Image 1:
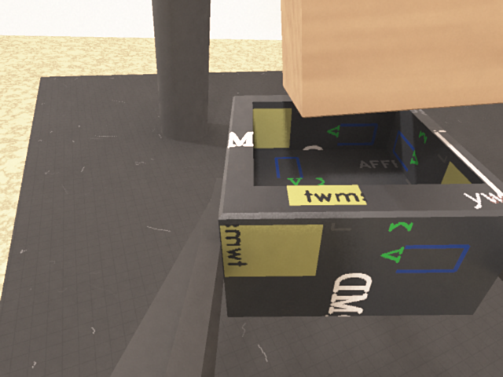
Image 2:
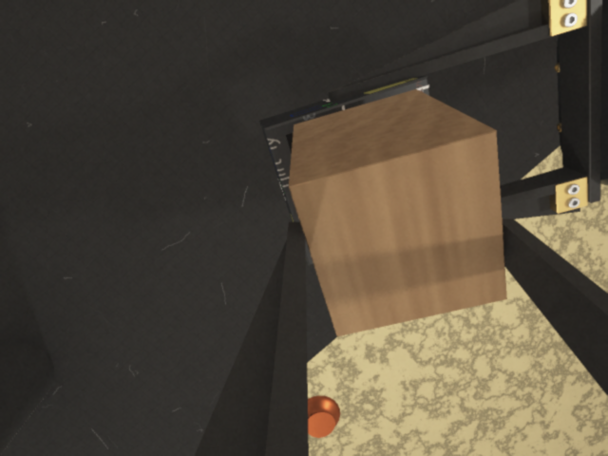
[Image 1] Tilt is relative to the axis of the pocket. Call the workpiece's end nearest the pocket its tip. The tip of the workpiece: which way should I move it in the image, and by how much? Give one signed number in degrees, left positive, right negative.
7°

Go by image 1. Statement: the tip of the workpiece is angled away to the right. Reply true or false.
true

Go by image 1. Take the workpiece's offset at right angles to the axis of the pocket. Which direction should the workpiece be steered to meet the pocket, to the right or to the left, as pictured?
It should be steered to the left.

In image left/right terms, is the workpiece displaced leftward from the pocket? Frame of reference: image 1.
No

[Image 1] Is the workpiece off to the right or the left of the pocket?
It's off to the right.

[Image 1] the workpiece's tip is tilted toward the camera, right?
yes

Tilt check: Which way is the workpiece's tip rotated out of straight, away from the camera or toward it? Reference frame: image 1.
The tip is rotated 9° toward the camera.
